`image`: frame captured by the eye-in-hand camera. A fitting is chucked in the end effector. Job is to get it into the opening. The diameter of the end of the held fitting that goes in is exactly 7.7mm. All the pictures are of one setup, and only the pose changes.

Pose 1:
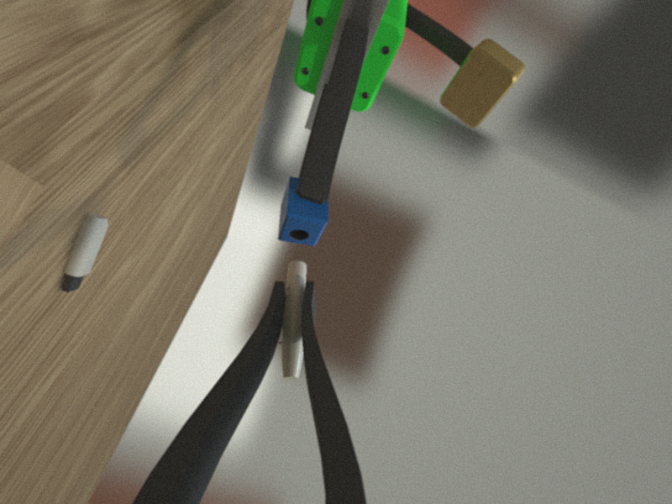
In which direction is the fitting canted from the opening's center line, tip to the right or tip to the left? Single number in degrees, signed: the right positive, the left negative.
0
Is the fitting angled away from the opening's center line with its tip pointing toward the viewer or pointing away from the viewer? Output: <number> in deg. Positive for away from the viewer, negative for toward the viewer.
0

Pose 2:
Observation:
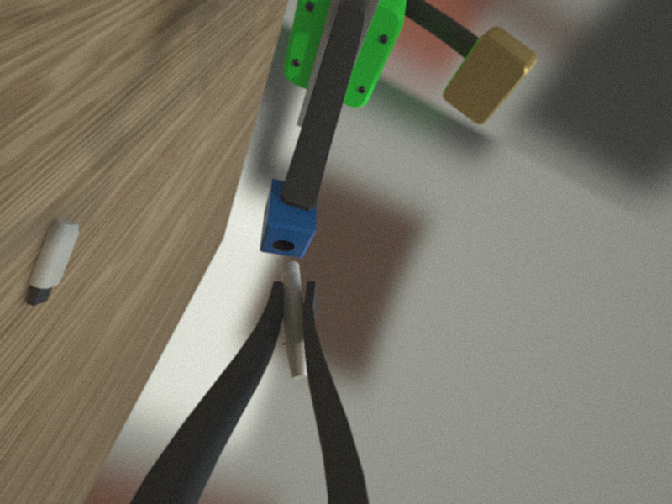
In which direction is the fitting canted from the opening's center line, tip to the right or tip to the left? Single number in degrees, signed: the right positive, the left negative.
-8
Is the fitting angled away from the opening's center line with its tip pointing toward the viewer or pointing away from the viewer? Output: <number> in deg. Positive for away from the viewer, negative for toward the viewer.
1

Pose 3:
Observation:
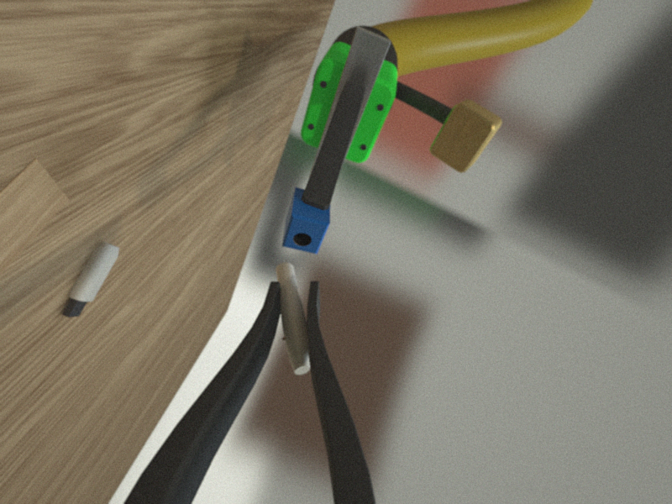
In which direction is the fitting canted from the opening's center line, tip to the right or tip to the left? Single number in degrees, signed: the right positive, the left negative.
-14
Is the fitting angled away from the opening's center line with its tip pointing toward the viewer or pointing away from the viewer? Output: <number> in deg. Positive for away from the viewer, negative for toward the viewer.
-1
